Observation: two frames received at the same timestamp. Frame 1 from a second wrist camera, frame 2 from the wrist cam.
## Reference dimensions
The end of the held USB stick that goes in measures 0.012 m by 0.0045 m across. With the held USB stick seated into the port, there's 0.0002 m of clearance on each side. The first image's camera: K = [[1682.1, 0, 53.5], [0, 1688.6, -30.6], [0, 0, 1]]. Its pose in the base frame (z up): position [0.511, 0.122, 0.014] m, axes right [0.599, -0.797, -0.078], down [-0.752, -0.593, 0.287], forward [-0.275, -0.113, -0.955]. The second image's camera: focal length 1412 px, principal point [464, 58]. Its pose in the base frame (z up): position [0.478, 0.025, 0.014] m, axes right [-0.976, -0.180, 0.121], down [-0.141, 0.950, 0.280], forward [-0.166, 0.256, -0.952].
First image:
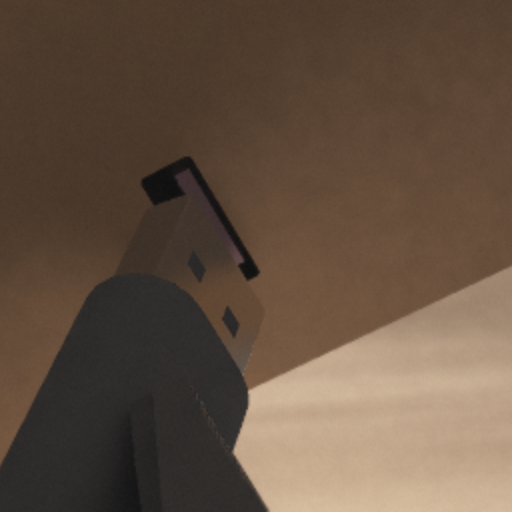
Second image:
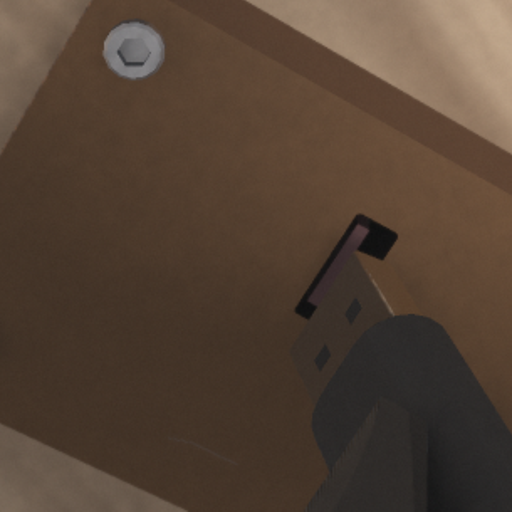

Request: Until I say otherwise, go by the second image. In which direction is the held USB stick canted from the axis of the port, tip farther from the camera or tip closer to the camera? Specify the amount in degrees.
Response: 10° closer
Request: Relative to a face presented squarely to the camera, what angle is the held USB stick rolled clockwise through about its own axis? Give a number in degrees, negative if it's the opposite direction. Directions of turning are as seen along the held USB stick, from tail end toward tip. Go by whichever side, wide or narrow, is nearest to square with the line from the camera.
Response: -34
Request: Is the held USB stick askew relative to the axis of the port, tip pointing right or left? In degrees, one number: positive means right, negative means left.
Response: -14
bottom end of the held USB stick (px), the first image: [206, 259]
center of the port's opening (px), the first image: [200, 227]
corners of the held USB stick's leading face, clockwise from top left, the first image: [145, 207], [193, 190], [267, 311], [219, 326]
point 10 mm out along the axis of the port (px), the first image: [201, 283]
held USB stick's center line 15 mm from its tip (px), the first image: [156, 379]
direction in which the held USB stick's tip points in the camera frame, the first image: [0.32, -0.42, 0.85]
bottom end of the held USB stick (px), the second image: [339, 307]
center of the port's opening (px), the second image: [346, 273]
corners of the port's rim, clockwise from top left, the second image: [358, 211], [400, 234], [334, 333], [292, 311]
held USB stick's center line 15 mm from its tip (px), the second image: [391, 403]
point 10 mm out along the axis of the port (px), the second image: [350, 319]
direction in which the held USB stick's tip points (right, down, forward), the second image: [-0.37, -0.40, 0.84]
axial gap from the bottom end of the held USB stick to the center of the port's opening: 7.5 mm
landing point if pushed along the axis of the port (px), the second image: [336, 273]
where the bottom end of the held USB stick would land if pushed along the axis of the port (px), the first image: [206, 218]
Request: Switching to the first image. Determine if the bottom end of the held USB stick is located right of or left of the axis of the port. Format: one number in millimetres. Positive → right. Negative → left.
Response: 0.5
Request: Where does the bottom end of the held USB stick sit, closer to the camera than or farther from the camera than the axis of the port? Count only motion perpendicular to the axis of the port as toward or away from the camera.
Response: closer
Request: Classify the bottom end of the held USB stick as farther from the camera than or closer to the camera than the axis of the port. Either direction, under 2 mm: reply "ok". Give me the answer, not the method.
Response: ok
